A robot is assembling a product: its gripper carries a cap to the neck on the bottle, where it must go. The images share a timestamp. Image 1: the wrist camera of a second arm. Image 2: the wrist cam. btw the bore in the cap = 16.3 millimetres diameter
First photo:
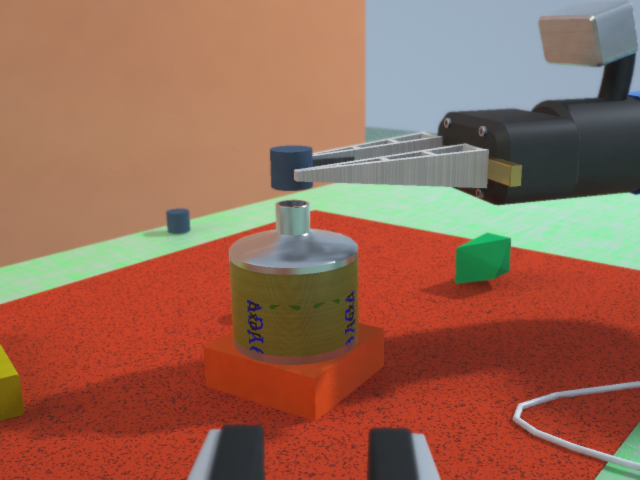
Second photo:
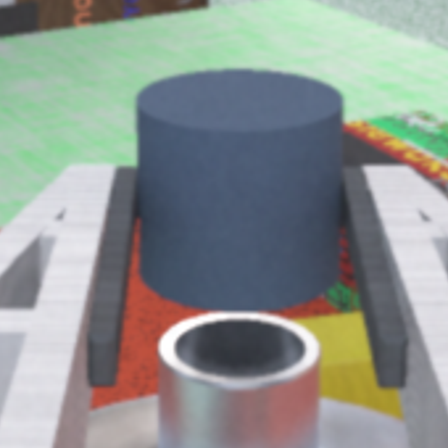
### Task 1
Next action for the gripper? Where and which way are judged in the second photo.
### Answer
It's lined up and straight, so push it straight on.
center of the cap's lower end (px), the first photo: (292, 186)
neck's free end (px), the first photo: (292, 203)
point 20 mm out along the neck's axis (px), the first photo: (291, 159)
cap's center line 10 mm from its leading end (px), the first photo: (291, 164)
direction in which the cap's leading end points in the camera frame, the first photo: [0.01, 0.96, 0.28]
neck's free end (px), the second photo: (239, 346)
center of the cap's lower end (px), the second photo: (238, 271)
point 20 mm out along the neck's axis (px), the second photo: (241, 149)
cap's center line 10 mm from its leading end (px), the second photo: (239, 171)
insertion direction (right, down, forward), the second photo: [0.00, 0.96, 0.30]
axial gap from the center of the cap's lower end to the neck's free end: 7.8 mm
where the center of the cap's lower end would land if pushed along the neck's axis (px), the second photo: (238, 346)
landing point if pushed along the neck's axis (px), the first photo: (292, 203)

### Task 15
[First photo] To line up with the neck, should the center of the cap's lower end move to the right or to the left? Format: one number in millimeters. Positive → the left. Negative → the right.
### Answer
0.0
